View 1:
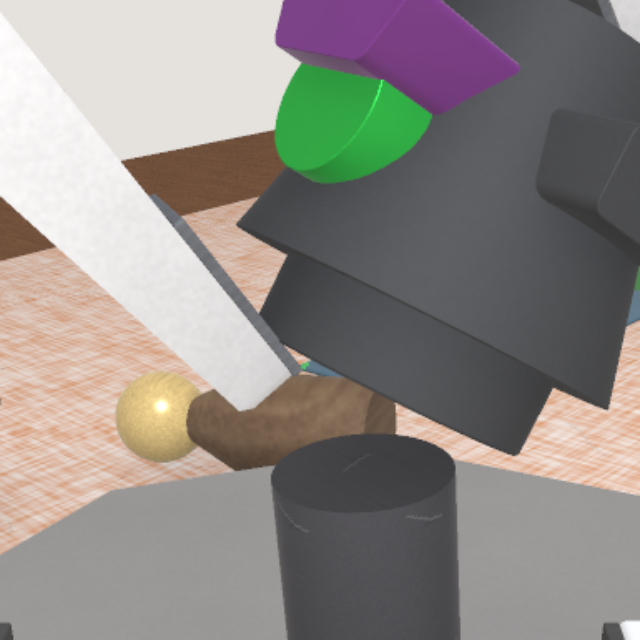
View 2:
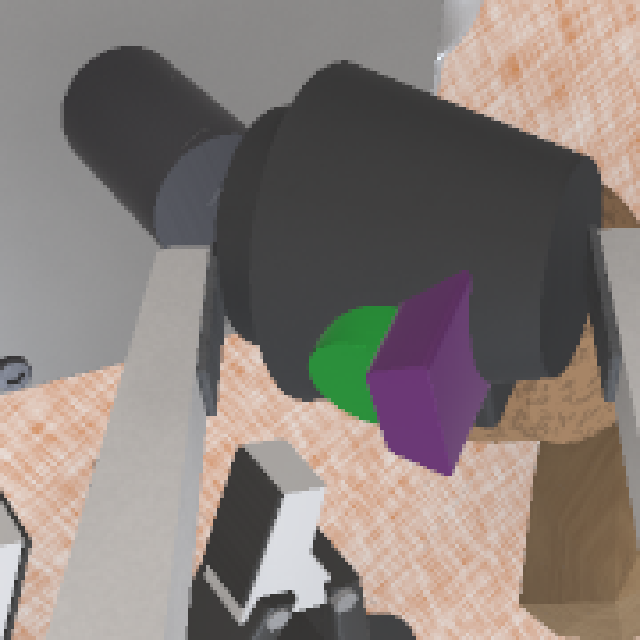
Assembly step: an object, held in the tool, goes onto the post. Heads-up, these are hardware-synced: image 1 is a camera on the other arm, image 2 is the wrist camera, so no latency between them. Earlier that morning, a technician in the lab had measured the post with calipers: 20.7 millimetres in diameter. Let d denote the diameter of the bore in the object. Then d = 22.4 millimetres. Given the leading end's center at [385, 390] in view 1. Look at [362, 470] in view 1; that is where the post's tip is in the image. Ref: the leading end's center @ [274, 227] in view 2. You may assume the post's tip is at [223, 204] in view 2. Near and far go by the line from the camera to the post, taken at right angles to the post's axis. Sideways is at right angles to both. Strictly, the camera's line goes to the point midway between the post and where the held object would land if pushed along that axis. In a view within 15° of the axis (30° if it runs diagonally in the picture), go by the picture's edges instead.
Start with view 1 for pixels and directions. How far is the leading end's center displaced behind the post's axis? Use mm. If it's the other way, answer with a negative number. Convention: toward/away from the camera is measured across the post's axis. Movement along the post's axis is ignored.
0.9

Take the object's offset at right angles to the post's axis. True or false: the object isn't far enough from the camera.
False

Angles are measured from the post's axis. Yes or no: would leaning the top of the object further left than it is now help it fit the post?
yes

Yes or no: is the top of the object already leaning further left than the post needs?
no

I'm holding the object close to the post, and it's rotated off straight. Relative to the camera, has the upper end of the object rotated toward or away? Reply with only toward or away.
away

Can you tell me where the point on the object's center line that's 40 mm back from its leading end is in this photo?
[553, 54]

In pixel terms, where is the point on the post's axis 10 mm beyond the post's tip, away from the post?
[357, 387]

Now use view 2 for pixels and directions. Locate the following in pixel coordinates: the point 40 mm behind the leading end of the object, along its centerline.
[563, 267]

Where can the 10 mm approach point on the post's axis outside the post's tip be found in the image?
[256, 236]

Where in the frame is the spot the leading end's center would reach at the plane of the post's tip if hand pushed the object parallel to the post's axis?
[243, 198]

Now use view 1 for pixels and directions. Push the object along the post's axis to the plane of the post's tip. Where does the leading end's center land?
[389, 465]
